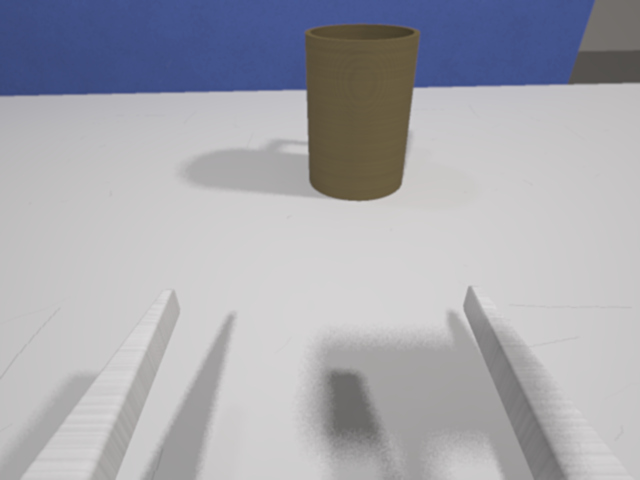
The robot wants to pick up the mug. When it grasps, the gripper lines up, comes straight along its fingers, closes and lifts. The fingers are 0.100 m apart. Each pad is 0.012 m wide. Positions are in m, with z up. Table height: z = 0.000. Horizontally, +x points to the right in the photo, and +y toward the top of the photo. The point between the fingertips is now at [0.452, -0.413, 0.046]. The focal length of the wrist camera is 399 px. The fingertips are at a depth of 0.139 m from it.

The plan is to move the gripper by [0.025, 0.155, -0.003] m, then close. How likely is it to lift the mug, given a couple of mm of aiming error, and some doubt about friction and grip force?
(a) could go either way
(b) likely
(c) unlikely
c
